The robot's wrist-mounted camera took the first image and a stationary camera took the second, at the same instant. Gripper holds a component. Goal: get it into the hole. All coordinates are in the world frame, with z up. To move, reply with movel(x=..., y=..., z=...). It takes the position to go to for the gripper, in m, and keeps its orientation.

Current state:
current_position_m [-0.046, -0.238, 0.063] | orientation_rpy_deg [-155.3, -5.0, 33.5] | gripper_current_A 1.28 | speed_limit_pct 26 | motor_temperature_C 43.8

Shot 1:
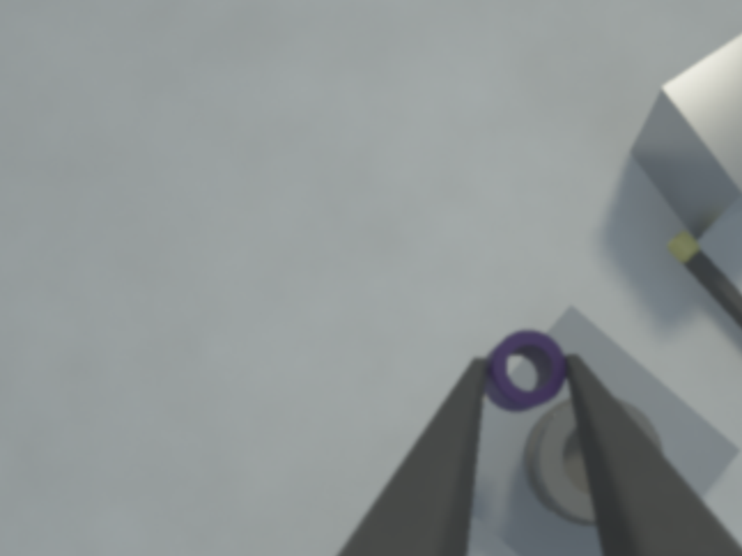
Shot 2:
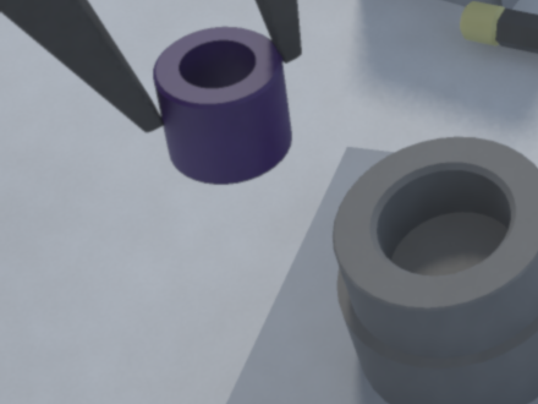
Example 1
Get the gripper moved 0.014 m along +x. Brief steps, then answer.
Now at [-0.046, -0.238, 0.063]
Move by [0.014, 0.000, 0.000]
x: -0.046 + 0.014 = -0.032
y: -0.238 + 0.000 = -0.238
z: 0.063 + 0.000 = 0.063
=> movel(x=-0.032, y=-0.238, z=0.063)
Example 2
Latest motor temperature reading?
43.8 C
